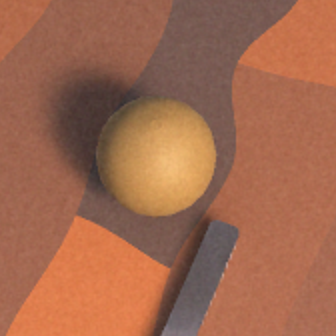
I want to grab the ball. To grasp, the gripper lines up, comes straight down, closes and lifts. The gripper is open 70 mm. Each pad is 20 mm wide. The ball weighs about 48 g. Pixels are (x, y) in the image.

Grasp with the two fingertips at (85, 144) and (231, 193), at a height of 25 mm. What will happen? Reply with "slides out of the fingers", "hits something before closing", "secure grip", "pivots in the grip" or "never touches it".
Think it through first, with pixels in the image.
Way in: clear.
The fingers overlap it by 28 mm from their tips.
Width at the pads: 53 mm
Once gripped, the pads press on it head-on.
Weight: about 48 g
Center of mass: (156, 156), 5 mm horizontally from the middle of where it's gripped
The pads can hold that.
Answer: secure grip
